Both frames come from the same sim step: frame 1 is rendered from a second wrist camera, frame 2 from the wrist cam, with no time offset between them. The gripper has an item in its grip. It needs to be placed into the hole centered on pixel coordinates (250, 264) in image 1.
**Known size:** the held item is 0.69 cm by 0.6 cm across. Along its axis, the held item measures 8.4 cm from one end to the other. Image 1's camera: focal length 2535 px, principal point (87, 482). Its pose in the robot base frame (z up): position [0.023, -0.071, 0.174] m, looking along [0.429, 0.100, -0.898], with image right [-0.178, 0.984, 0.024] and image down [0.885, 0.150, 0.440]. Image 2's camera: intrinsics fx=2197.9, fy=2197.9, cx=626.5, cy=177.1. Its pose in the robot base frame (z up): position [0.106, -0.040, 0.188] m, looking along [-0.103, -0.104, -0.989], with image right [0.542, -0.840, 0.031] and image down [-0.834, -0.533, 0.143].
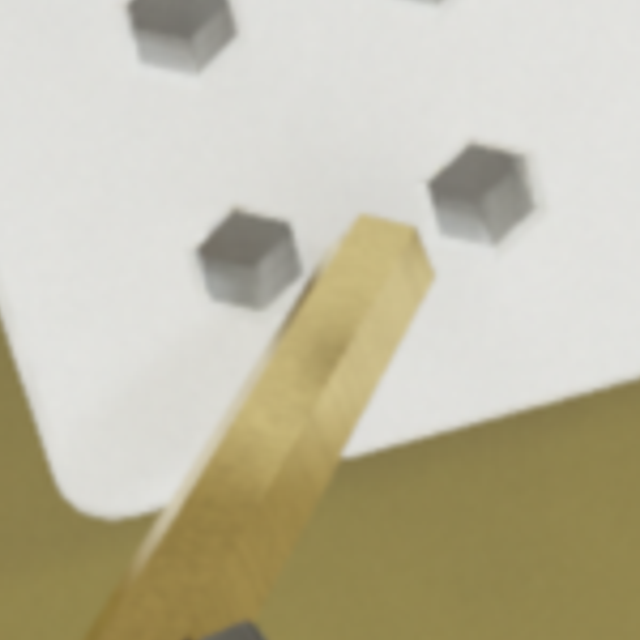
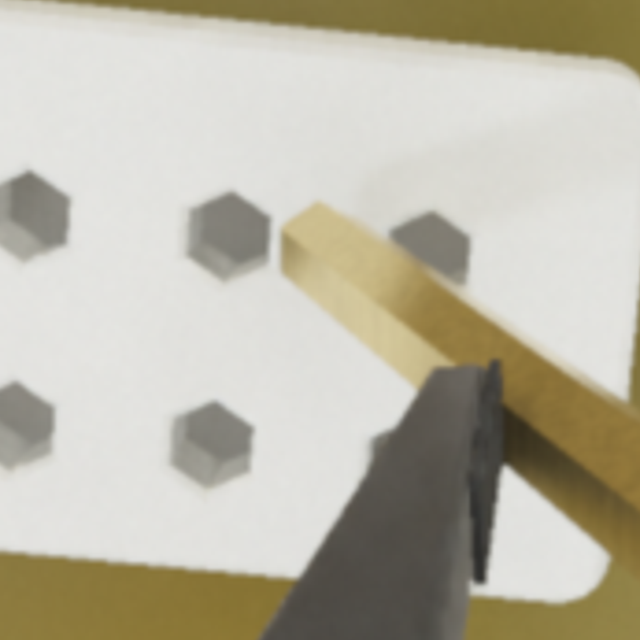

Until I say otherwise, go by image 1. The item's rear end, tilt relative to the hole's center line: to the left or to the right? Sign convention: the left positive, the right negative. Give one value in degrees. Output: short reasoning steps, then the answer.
Tip at (382, 260)
30 mm back along its center line: (237, 512)
If it were straight, that would be at (460, 478)
The difference has a component of 223.9 px to the left
At about 20.01 px/mm, that's 223.9 / 20.01 = 11.2 mm
Its rear end leans asin(11.2 / 30) = 22° that way, so its tip points to the right
=> +22

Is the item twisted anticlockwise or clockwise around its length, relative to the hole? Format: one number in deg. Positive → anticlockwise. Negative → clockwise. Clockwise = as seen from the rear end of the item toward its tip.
+7
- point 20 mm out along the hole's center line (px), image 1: (279, 398)
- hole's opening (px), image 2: (428, 258)
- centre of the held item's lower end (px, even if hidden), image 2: (318, 244)
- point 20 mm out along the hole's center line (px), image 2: (410, 313)
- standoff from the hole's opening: 3.2 mm
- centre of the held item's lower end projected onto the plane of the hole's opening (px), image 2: (323, 237)
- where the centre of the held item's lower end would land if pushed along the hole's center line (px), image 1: (376, 241)
